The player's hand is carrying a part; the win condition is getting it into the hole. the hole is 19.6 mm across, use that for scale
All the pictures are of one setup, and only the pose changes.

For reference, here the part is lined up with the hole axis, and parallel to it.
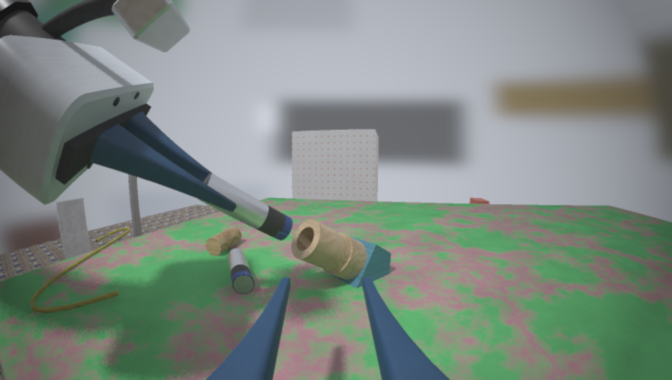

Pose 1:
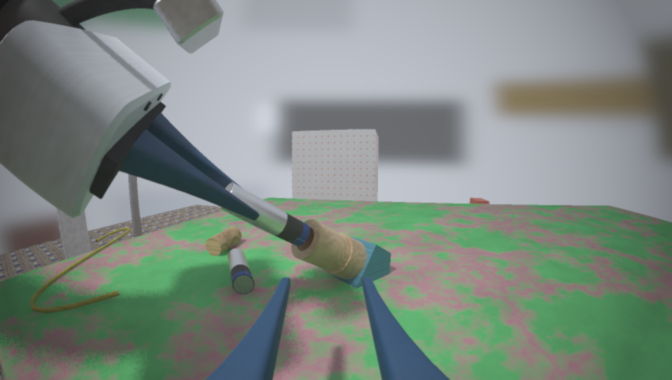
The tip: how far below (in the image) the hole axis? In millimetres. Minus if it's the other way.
-1.5

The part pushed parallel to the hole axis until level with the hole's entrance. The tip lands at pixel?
[306, 237]

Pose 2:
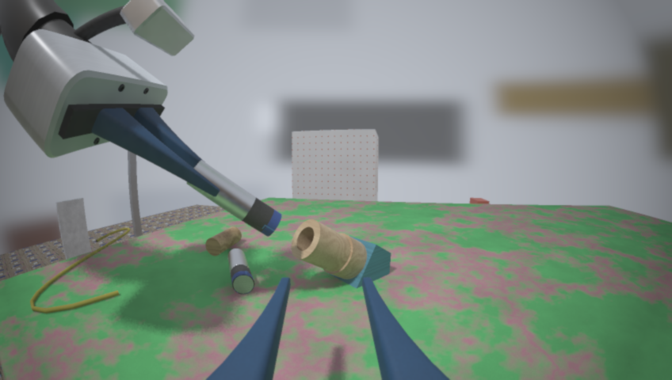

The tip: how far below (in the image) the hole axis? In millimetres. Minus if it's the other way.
1.0

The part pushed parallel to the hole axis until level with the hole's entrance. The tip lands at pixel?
[306, 240]

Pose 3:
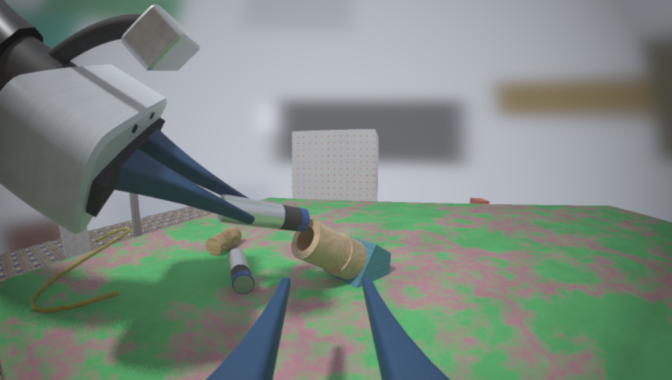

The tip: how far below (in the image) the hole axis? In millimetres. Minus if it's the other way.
-12.0

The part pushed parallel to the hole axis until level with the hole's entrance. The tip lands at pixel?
[308, 222]
